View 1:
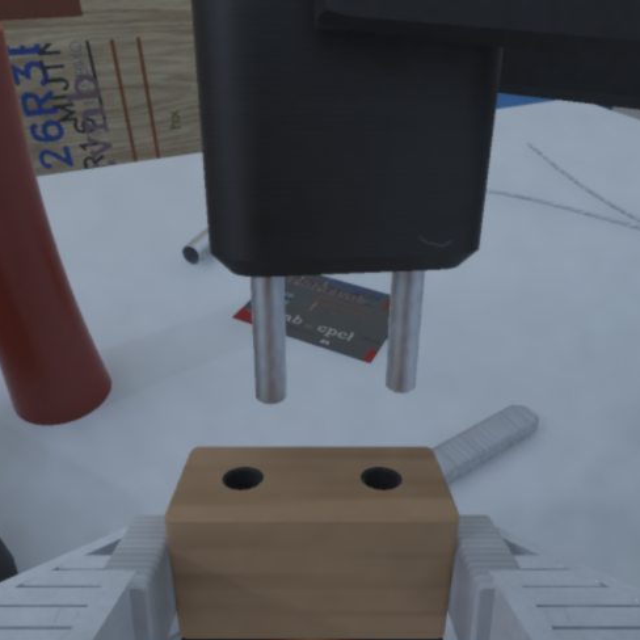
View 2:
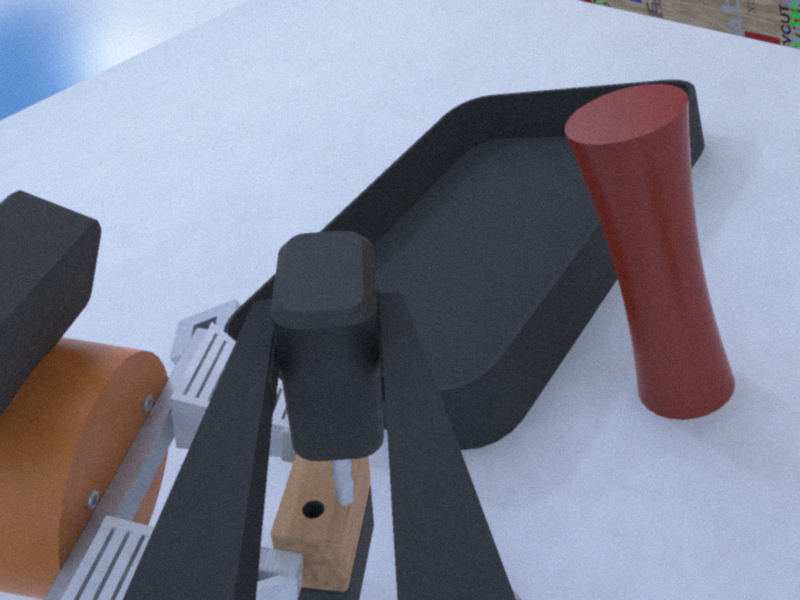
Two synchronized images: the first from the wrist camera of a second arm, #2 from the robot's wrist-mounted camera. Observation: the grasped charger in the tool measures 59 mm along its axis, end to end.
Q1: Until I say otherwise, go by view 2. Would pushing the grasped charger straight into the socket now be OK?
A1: Not yet. Roll the grasped charger 11° clockwise, as seen from its tail end. Shift the grasped charger 6.2 mm to the left and 5.7 mm further from the camera. Then push it straight in.
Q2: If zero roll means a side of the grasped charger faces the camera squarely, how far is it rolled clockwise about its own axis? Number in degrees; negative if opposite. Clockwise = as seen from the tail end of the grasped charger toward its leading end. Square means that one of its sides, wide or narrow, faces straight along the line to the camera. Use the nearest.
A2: 5
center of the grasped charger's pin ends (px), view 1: (337, 393)
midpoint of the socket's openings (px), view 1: (312, 478)
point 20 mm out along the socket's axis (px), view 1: (312, 340)
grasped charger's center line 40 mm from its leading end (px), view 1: (343, 76)
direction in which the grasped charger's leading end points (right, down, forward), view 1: [0.00, 0.92, 0.39]
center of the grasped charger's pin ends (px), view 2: (345, 468)
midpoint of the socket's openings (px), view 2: (321, 479)
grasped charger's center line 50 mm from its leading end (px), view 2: (327, 304)
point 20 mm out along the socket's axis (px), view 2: (313, 424)
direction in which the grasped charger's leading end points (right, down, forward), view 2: [0.03, 0.81, 0.59]
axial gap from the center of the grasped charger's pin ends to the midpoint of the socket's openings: 9.2 mm
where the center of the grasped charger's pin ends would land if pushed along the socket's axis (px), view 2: (348, 493)
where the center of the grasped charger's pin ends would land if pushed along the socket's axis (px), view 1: (336, 449)
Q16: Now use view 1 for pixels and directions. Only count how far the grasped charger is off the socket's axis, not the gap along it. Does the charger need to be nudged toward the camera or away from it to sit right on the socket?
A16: Toward it
